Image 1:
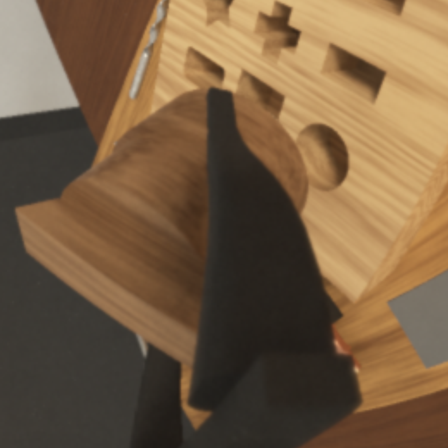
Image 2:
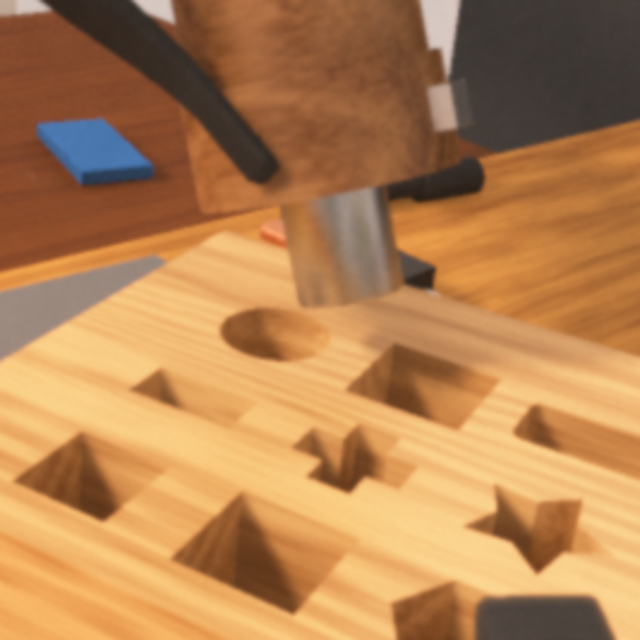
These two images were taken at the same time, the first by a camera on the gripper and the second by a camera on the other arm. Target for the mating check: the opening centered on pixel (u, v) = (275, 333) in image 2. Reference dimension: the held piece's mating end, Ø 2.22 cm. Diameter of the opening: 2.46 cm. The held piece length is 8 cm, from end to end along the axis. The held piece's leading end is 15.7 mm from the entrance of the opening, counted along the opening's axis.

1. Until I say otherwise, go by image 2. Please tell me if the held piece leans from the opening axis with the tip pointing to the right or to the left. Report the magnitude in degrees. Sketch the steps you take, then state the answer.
Tip at (351, 295)
50 mm back along its center line: (305, 55)
If it were straight, that would be at (379, 60)
The difference has a component of 74.4 px to the left
At about 5.12 px/mm, that's 74.4 / 5.12 = 14.5 mm
Its tail end leans asin(14.5 / 50) = 17° that way, so its tip points to the right
=> Right, 17 degrees

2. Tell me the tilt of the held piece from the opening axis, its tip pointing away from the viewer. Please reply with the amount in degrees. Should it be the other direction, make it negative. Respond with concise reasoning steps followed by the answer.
If it were straight, the held piece would be seen about 64° from end-on
It's seen about 81° from end-on
Its tail end leans 81 - 64 = 17° away from the viewer, so its tip points toward the viewer
=> -17

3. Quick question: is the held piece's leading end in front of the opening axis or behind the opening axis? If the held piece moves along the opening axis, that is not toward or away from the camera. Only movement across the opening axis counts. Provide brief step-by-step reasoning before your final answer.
Image 2: tip at (351, 295), opening at (275, 333)
Image 1: tip at (257, 134), opening at (320, 157)
Let g be the gap along the axis, d the offset away from image 2's camera, and s the offset to the right in image 2
s ≈ 15.1 mm
In image 2 it looks 9.2 mm out along the axis: 0.88 g + 0.47 d - 0.01 s = 9.2
In image 1 it looks -14.8 mm across the axis (down is positive): 0.92 d - 0.4 s = -14.8
Solving: g = 15.7 mm, d = -9.5 mm
=> In front

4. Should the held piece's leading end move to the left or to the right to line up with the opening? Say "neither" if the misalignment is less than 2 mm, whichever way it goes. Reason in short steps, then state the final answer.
Tip at (351, 295), opening at (275, 333)
Gap along the axis ≈ 15.7 mm
Pushed straight in, it lands at (343, 362)
Its miss has a component of 70.4 px to the right
Scale that way ≈ 4.65 px/mm
Offset = 70.4 / 4.65 = 15.1 mm
=> Left
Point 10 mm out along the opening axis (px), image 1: (302, 163)
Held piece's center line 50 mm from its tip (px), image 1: (176, 220)
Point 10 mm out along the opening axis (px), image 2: (279, 292)
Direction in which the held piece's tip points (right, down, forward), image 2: [0.19, 0.97, 0.12]
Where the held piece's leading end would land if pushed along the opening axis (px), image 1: (287, 127)

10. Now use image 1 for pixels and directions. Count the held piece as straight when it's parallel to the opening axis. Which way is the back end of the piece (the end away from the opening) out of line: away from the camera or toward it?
Toward it

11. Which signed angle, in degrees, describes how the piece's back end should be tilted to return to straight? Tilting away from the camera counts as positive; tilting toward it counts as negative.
+11°
